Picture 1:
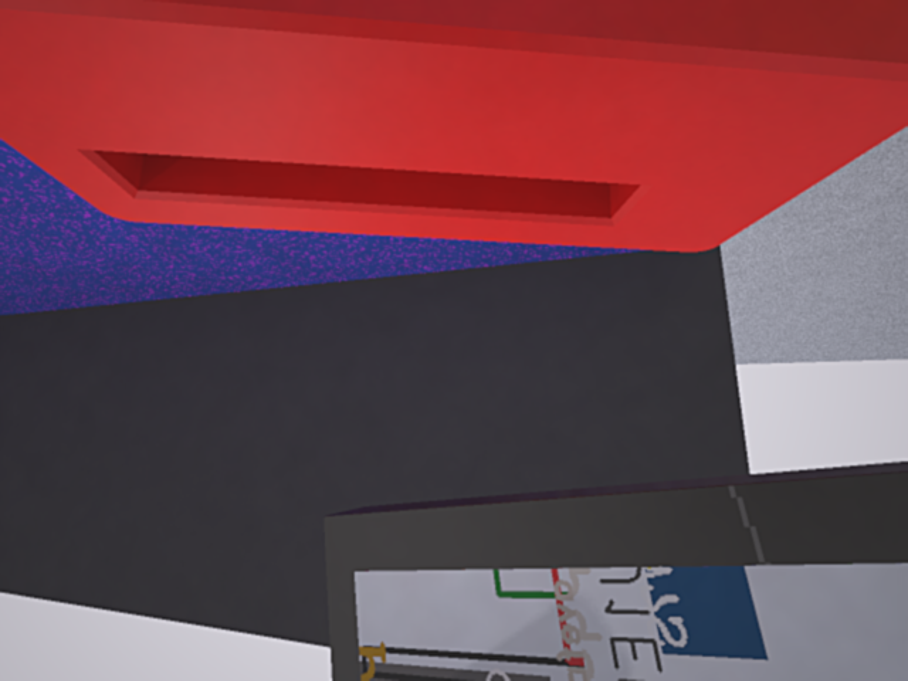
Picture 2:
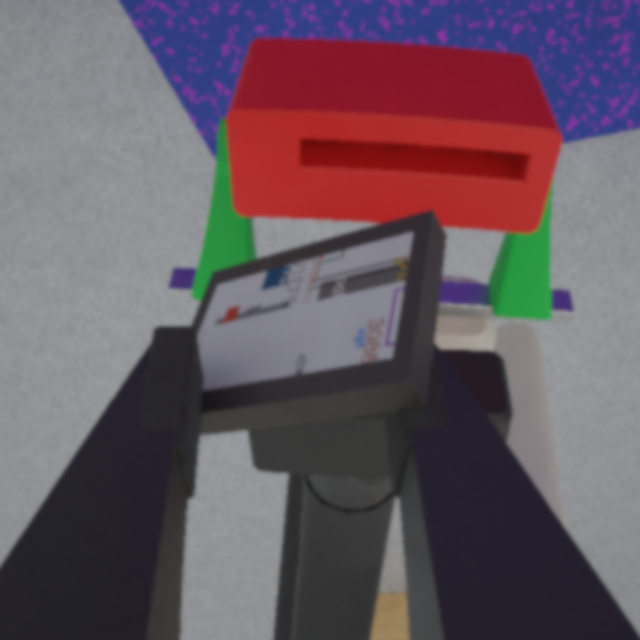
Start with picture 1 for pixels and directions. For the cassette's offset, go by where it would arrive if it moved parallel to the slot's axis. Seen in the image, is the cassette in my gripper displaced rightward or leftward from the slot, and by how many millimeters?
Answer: Rightward, 19 mm

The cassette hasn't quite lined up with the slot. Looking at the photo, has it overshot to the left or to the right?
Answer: It has overshot to the right.

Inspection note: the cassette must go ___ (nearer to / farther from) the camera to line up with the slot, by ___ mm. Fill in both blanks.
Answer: Farther from, 2 mm

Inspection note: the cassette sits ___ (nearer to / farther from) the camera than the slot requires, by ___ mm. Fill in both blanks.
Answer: Nearer to, 2 mm

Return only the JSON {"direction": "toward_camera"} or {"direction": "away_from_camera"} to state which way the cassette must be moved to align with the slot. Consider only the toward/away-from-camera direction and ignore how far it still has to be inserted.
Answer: {"direction": "away_from_camera"}

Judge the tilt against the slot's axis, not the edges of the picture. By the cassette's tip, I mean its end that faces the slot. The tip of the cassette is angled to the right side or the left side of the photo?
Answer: It is angled to the left side.

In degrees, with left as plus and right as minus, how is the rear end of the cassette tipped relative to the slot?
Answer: -8°

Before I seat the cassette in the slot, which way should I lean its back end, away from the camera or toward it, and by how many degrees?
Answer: Away from the camera, by 2 degrees.

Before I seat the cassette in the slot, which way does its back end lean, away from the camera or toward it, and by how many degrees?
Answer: Toward the camera, by 2 degrees.
